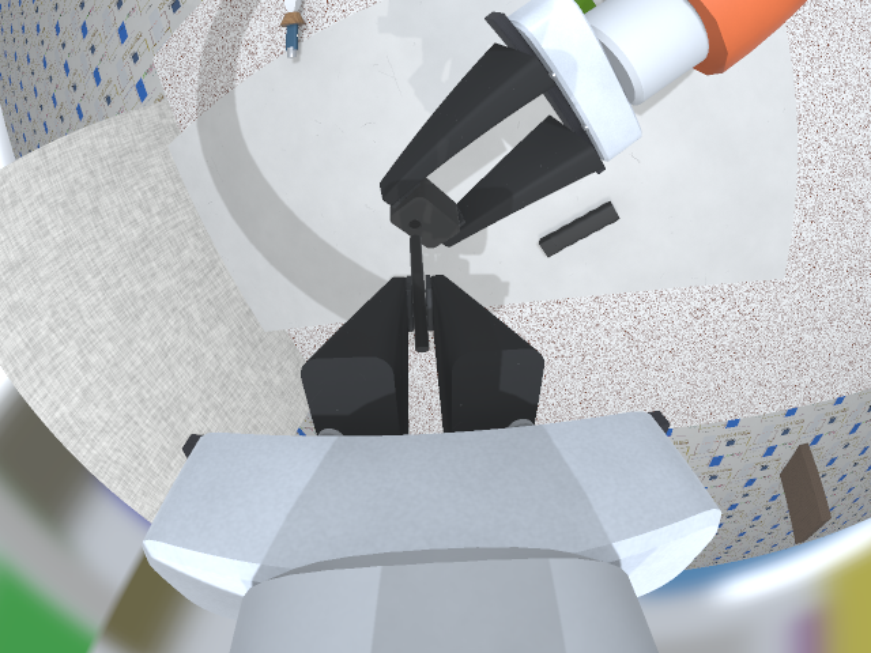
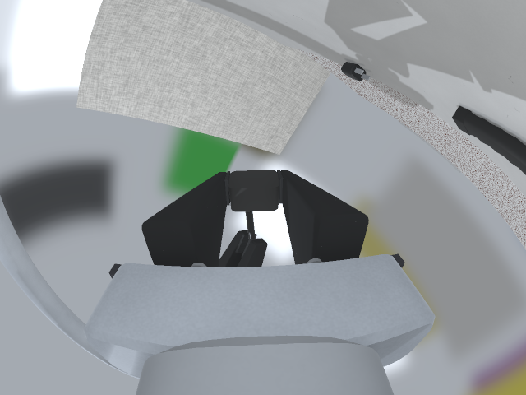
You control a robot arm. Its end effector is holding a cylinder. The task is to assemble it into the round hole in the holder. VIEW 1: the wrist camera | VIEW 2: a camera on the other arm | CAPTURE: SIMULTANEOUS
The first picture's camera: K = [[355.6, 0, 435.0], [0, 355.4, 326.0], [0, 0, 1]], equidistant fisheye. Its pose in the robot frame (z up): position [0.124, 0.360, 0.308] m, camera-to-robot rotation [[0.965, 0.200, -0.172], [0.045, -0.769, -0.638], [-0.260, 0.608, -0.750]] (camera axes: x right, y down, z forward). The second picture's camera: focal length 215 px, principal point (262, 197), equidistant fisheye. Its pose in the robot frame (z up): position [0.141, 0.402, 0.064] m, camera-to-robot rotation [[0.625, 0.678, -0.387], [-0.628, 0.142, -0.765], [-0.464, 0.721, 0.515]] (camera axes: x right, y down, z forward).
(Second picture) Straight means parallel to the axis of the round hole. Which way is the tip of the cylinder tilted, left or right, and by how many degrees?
Left, 2 degrees
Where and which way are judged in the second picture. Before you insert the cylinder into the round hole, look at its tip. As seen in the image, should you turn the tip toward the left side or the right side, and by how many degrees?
The right side, 2 degrees
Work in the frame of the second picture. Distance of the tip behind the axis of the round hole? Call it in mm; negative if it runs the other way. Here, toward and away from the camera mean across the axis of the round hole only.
-0.1
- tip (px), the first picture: (415, 238)
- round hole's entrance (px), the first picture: (414, 225)
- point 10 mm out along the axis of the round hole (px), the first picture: (415, 239)
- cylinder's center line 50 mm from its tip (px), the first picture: (421, 331)
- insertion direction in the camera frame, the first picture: [-0.06, -0.86, 0.50]
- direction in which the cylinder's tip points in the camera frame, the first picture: [-0.08, -0.88, 0.47]
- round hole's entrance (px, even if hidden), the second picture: (248, 199)
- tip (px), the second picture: (248, 210)
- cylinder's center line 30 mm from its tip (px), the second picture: (251, 236)
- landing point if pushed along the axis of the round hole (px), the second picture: (248, 199)
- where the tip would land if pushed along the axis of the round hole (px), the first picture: (414, 224)
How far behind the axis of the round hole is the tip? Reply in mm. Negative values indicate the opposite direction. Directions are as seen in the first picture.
-0.1
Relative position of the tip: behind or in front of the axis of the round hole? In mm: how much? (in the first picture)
in front, 0.1 mm
